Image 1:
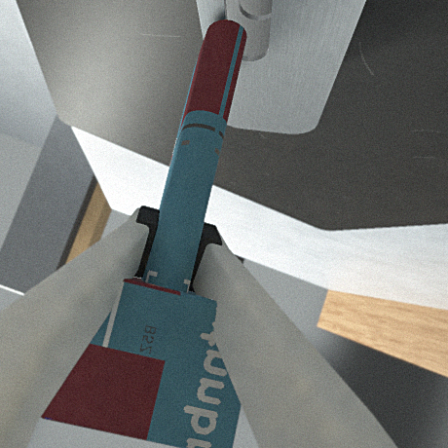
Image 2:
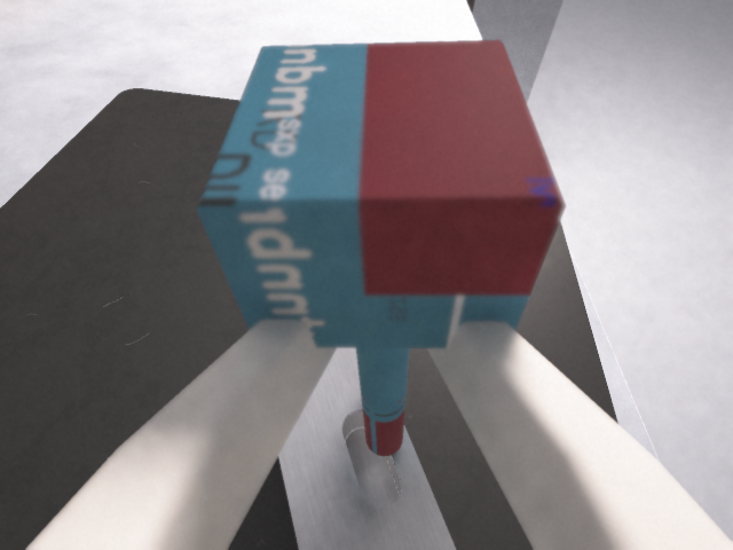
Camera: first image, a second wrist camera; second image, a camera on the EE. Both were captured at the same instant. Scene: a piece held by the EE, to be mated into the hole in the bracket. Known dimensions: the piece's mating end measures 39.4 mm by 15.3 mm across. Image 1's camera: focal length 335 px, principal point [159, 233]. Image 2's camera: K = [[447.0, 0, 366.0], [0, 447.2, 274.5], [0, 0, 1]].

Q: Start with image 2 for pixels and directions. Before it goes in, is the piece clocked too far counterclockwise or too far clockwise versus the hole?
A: clockwise

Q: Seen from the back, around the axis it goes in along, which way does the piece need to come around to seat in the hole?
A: Counterclockwise

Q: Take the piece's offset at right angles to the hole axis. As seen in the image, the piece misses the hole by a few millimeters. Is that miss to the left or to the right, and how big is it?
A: To the right, 6.3 mm

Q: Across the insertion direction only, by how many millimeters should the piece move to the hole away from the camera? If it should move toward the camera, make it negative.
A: -18.7 mm
